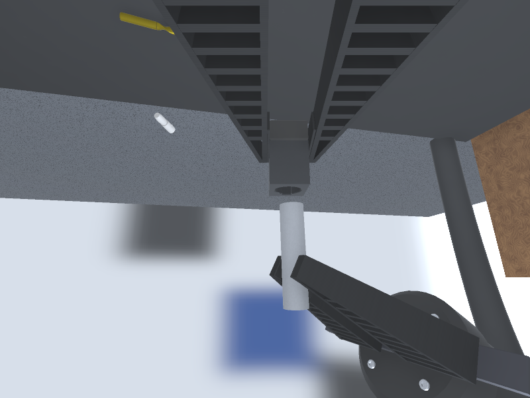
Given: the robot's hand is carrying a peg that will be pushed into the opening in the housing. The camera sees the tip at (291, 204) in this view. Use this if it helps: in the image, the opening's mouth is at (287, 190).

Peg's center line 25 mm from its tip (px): (293, 252)
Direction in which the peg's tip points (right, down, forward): [-0.02, -0.97, 0.24]
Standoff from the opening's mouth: 7.6 mm
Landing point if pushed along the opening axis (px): (290, 190)
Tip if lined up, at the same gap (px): (288, 204)
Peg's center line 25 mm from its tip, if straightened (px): (292, 252)
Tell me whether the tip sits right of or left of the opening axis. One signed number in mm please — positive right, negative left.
+1.7
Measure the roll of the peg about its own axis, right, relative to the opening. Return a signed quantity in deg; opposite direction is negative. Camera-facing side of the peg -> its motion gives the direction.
-1
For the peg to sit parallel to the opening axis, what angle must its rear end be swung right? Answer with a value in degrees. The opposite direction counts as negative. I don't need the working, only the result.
-1
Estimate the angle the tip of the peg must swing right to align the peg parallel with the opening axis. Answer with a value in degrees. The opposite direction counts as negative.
+1
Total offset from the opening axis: 2.0 mm
